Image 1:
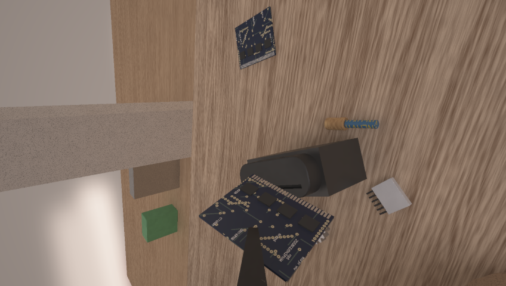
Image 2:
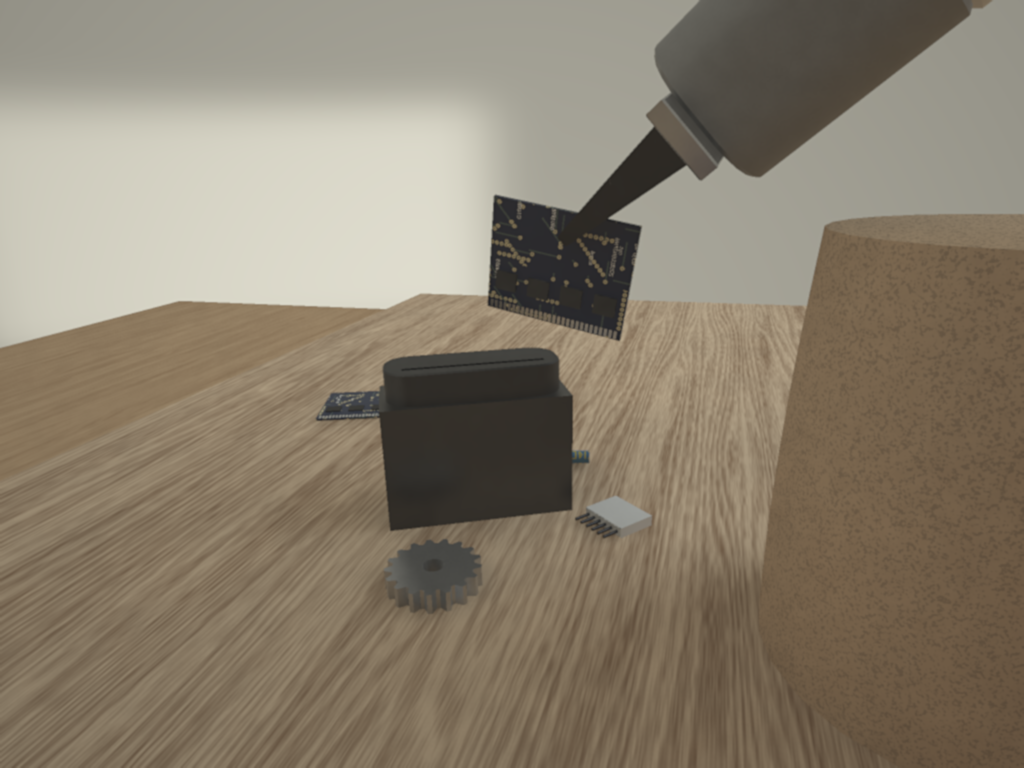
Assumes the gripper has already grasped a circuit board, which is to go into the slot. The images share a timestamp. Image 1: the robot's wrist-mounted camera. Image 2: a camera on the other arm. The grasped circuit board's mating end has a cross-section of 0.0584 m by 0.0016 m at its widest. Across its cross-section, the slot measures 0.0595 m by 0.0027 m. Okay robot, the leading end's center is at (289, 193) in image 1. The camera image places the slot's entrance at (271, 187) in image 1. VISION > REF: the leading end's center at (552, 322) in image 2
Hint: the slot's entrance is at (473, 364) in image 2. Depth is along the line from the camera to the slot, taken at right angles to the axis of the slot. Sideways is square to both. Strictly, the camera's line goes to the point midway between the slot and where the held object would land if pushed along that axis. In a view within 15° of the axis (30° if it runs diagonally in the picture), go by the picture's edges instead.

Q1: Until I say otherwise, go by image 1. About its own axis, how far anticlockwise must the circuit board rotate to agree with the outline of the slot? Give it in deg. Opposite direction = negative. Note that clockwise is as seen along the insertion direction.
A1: 33
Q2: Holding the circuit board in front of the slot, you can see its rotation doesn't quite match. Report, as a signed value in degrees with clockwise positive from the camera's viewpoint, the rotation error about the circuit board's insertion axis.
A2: +33 degrees
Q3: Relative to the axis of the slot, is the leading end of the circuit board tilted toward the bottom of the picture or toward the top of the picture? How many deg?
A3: 17° up
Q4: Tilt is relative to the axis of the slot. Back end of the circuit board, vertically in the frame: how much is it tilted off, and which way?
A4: 17°, down
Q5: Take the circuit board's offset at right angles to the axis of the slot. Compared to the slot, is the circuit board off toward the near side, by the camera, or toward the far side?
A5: Toward the near side, 32 mm.
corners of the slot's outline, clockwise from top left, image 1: (247, 187), (301, 184), (301, 188), (247, 190)
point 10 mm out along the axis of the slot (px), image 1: (261, 190)
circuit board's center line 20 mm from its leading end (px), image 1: (270, 212)
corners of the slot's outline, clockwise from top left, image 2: (401, 368), (543, 358), (544, 359), (401, 370)
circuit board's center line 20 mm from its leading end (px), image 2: (557, 278)
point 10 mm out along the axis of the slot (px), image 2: (472, 340)
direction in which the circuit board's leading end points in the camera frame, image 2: [-0.07, 0.82, 0.57]
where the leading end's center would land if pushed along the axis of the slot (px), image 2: (552, 358)
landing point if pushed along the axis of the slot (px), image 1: (305, 187)
